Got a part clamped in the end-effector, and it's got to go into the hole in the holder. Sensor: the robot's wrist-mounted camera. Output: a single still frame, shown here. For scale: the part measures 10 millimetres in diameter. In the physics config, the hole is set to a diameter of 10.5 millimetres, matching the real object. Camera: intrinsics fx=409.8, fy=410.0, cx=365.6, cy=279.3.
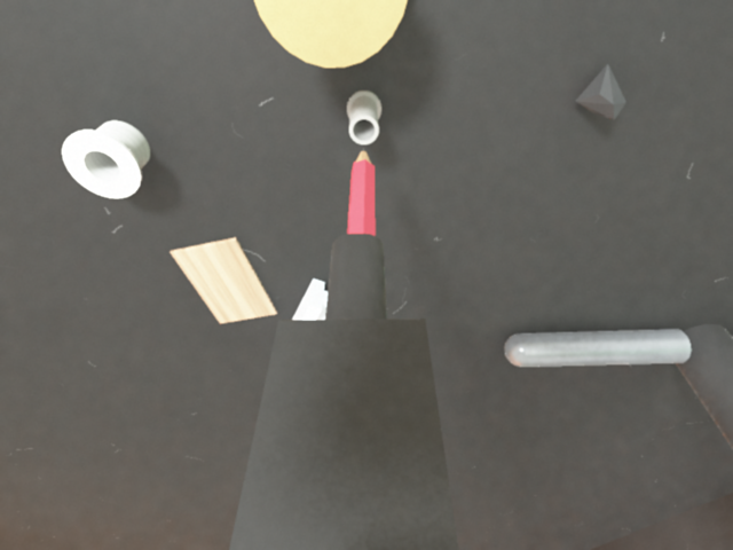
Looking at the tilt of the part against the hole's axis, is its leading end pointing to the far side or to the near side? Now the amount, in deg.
3° to the near side

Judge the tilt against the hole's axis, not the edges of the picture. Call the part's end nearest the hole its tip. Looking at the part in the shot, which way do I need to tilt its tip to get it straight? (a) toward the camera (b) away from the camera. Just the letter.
b

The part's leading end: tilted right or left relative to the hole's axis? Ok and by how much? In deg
1° right

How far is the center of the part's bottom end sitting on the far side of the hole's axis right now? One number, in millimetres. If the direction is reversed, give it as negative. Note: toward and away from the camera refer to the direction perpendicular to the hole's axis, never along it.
3
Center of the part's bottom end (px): (363, 149)
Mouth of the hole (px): (363, 130)
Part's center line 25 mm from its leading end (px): (362, 179)
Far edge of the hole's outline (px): (363, 141)
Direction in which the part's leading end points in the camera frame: [0.01, -0.71, 0.71]
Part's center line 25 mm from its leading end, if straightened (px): (363, 176)
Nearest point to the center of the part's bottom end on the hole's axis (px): (363, 143)
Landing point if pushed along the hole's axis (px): (363, 136)
